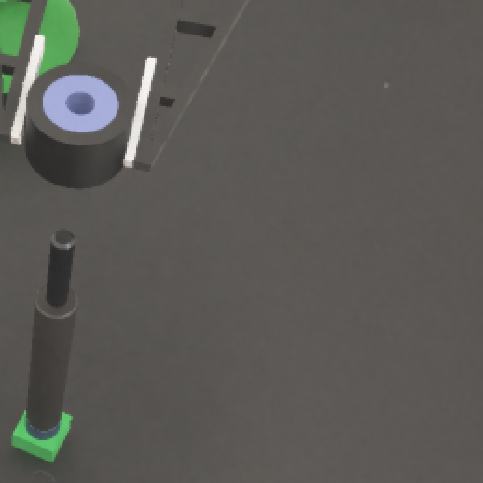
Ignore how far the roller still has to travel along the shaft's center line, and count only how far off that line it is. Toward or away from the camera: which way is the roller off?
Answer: Away from the camera
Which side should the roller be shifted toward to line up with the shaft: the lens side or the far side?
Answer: the lens side
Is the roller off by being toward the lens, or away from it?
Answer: Away from the lens, 6.3 mm.
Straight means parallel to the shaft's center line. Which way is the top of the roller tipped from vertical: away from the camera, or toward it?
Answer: toward
